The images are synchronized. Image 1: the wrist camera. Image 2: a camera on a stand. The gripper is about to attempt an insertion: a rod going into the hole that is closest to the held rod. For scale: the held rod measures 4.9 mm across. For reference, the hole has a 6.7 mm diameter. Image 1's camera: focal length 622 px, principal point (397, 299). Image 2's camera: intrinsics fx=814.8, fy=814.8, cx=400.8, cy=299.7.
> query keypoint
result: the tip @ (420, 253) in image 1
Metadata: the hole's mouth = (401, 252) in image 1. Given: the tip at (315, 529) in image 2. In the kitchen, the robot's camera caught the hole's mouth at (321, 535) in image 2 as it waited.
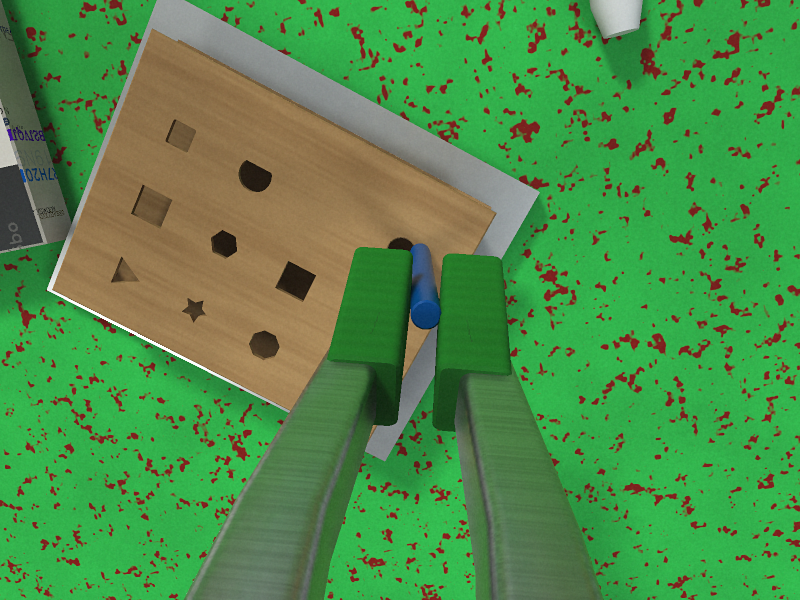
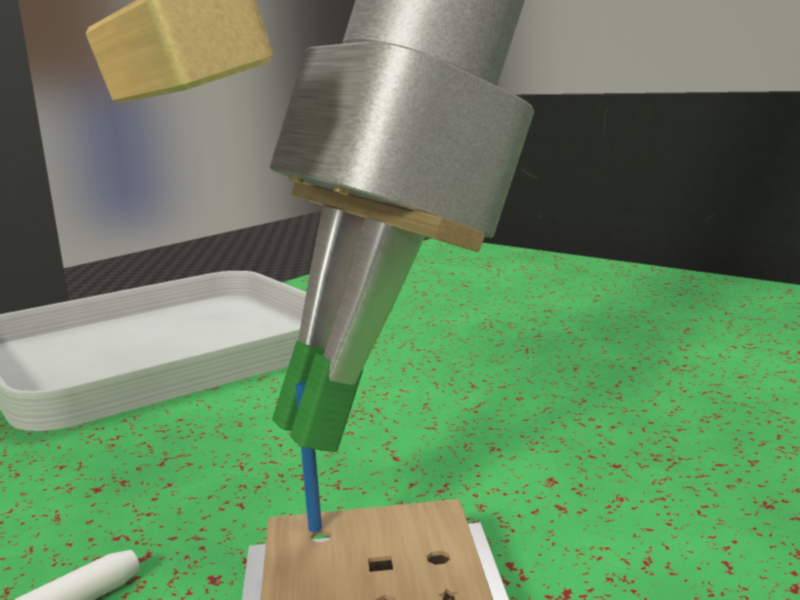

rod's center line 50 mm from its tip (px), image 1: (425, 310)
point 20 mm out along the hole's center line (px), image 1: (395, 267)
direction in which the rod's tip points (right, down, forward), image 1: [0.02, -0.26, 0.97]
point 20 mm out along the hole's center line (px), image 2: (316, 483)
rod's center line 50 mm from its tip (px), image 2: (303, 392)
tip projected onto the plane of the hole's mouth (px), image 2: (315, 529)
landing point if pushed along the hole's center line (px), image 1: (420, 253)
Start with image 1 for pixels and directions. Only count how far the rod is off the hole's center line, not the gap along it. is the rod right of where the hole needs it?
yes
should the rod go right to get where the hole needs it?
no
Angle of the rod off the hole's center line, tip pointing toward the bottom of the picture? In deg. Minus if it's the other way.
-1
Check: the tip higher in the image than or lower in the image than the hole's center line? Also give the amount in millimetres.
0 mm
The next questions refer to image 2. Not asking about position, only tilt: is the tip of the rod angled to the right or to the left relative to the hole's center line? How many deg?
0 degrees
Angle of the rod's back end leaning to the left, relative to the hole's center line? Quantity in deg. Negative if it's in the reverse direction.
0
